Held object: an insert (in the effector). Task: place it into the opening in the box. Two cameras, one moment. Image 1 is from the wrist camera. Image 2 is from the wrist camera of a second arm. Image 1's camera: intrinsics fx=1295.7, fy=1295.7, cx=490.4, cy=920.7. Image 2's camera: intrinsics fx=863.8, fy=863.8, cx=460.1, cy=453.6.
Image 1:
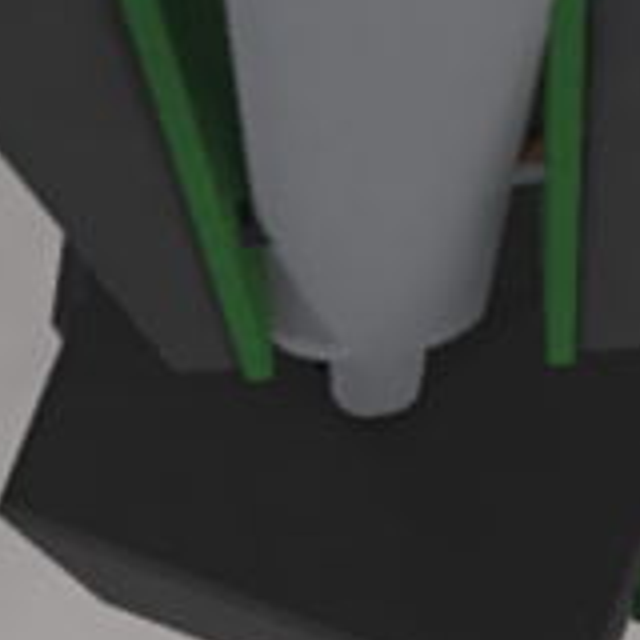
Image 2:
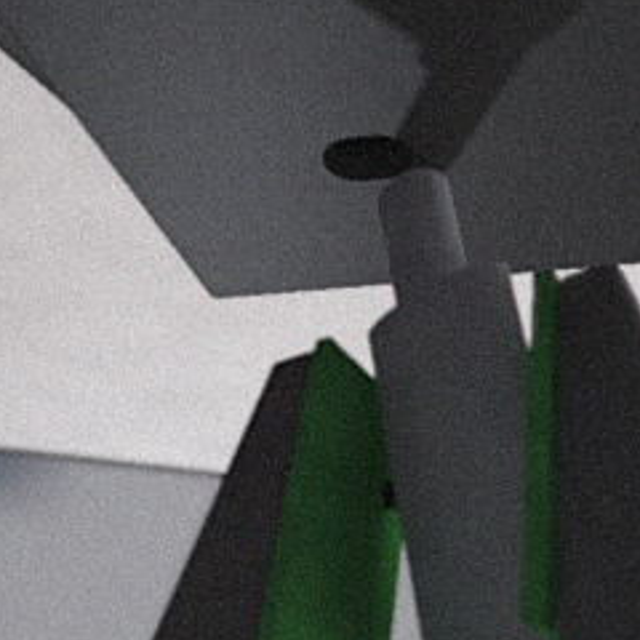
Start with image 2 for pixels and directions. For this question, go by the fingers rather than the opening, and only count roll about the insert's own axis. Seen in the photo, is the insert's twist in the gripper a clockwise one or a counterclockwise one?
It's a counterclockwise twist.
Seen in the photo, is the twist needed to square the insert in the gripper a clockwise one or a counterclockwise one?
It's a clockwise twist.
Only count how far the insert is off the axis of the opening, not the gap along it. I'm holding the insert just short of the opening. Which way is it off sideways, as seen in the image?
Right.
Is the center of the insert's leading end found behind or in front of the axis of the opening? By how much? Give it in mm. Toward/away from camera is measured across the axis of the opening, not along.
1.9 mm behind
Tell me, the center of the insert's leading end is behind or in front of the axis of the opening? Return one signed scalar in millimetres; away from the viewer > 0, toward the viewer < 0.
1.9
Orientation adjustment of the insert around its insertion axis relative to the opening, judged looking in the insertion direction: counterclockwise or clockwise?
clockwise
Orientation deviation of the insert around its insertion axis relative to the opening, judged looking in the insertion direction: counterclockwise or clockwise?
counterclockwise
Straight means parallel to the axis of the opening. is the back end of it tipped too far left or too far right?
right
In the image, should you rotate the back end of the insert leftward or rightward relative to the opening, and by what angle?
Leftward, 8°
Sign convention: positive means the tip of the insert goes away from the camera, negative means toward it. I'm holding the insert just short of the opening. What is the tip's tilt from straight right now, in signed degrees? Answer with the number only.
2
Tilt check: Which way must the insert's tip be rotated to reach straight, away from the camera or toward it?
The tip must be rotated 2° toward the camera.
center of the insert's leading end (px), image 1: (375, 382)
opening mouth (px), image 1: (352, 341)
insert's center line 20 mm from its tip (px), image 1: (384, 198)
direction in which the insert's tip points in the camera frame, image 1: [-0.11, -0.01, 0.99]
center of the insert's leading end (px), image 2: (411, 191)
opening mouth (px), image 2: (367, 159)
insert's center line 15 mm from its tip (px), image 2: (453, 394)
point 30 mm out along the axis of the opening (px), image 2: (375, 626)
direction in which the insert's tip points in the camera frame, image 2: [-0.19, -0.93, 0.33]
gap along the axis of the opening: 1.1 mm
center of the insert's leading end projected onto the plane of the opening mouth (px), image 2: (411, 176)
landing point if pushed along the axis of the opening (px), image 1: (377, 391)
